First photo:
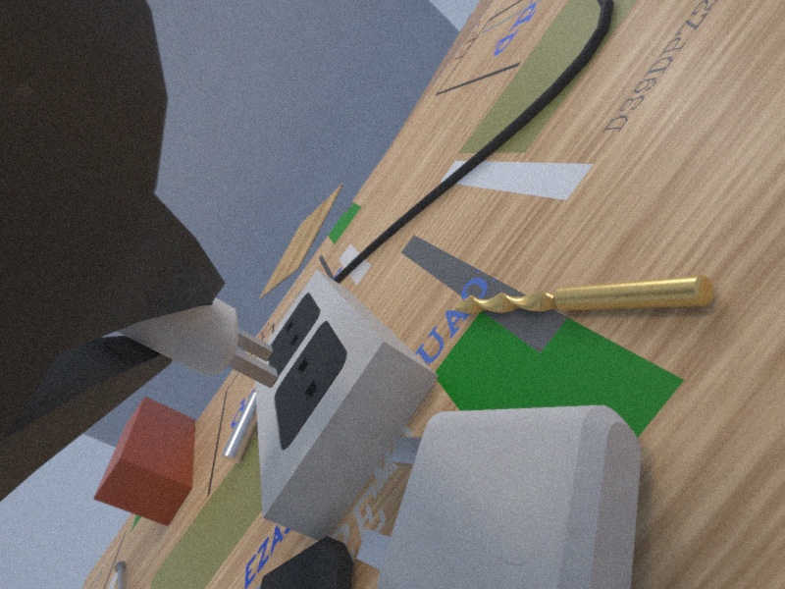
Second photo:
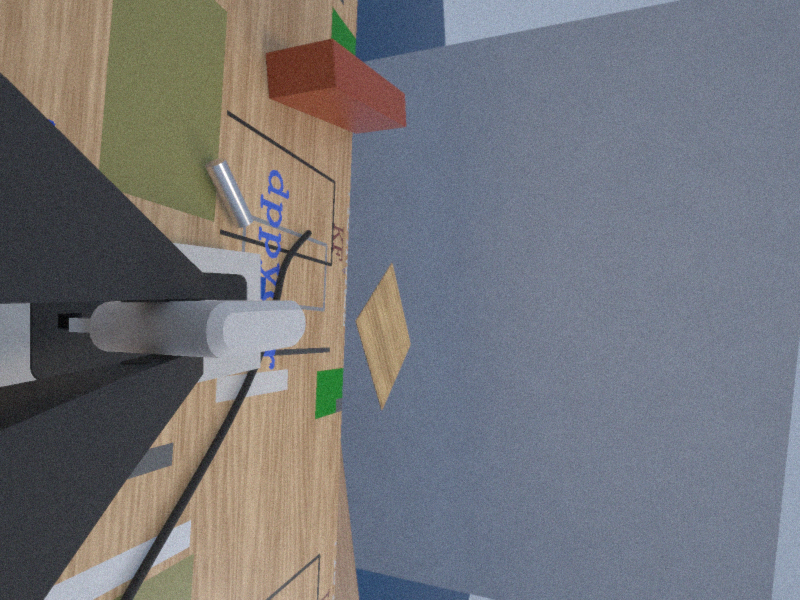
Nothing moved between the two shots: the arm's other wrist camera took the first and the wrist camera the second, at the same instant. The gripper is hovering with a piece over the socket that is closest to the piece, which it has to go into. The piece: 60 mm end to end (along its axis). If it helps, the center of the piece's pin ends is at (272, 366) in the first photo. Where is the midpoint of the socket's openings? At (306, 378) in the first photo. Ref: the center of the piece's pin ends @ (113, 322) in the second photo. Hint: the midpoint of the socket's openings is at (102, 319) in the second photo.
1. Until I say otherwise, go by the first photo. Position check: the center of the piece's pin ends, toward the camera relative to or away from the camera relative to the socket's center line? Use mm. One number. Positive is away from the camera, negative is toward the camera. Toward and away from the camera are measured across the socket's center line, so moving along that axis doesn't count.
-7.1

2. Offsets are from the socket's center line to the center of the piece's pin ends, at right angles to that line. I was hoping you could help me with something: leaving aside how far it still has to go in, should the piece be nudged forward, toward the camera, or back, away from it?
back

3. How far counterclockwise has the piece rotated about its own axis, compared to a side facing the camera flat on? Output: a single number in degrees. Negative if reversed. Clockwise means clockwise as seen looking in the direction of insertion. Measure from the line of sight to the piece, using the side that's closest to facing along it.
-16
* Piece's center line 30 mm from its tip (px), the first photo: (186, 319)
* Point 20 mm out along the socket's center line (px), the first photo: (256, 350)
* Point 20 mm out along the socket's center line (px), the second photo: (146, 320)
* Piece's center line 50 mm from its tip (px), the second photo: (241, 325)
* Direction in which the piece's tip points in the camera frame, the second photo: [-0.93, 0.00, 0.36]
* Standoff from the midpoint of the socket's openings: 14.4 mm
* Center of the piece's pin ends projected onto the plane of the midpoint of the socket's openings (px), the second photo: (81, 321)
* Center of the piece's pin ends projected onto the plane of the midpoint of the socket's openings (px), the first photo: (309, 386)

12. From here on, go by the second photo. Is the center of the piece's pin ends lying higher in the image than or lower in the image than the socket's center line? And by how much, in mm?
Lower, 0.7 mm

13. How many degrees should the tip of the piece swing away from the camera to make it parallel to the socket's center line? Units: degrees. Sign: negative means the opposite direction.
0
